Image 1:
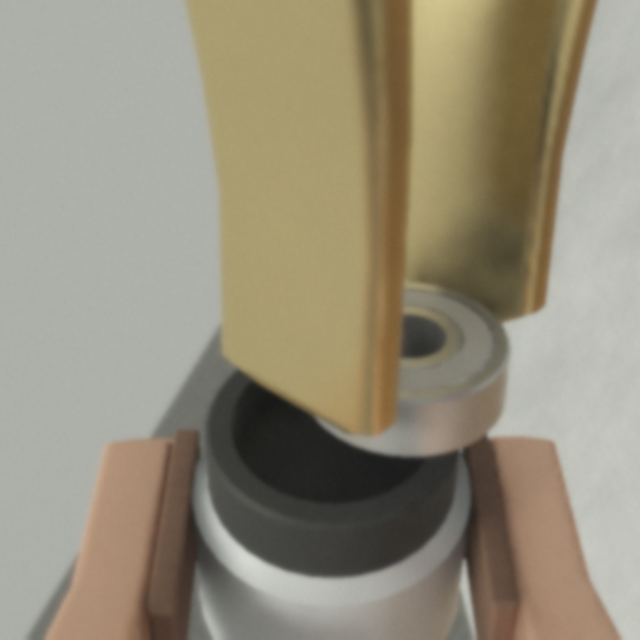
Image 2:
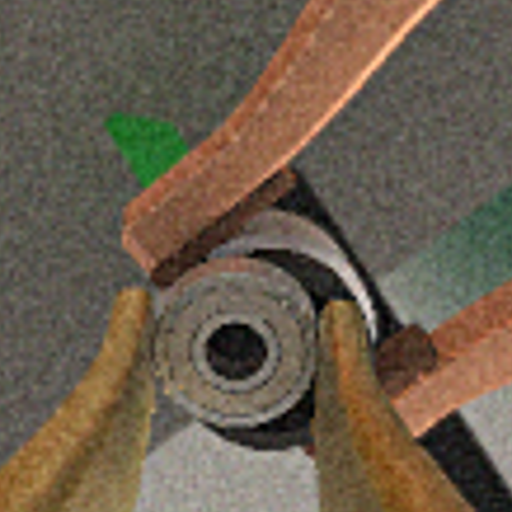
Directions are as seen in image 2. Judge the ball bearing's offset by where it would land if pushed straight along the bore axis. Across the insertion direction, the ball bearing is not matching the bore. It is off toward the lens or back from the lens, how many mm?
Toward the lens, 6 mm.
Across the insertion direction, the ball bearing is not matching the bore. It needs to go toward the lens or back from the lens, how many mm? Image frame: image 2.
Back from the lens, 6 mm.
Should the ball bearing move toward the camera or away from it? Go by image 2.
away
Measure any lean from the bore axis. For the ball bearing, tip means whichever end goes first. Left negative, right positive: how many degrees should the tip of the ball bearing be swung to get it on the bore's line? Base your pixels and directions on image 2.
-6.7°
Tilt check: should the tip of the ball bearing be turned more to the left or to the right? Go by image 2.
left
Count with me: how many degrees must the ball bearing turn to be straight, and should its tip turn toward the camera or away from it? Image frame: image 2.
2.3 degrees, away from the camera.
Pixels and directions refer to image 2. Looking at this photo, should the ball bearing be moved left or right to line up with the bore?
It should be moved right.
